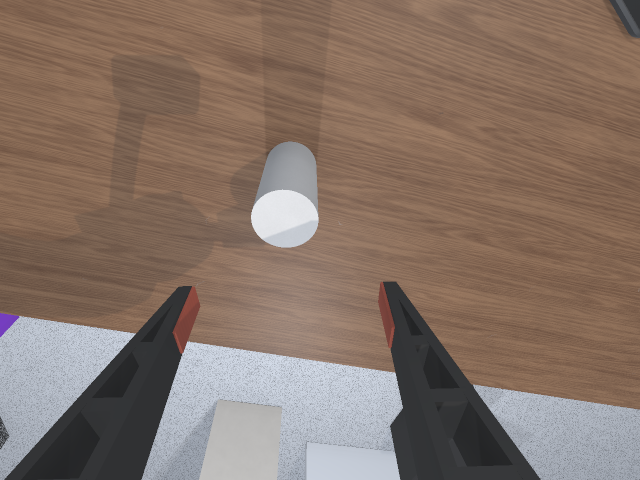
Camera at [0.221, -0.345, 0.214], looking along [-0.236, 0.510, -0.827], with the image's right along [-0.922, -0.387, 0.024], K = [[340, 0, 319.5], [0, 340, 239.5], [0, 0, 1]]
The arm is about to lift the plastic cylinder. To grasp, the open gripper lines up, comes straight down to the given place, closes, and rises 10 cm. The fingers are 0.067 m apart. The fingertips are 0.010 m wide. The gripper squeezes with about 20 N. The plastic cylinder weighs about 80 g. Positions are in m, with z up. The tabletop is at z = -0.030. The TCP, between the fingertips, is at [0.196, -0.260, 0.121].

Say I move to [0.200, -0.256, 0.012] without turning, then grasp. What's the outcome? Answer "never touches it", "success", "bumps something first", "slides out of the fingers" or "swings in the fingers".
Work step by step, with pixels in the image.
Open fingertips: [236, 180] and [341, 178]
Their height above the table: 0.042 m
Way in: clear.
The fingers overlap it by 0.037 m from their tips.
Width at the pads: 0.036 m
Once gripped, the pads press on it about 15° from head-on.
Weight: about 80 g
Center of mass: [288, 189], 0.008 m horizontally from the middle of where it's gripped
The pads can hold that.
Answer: success
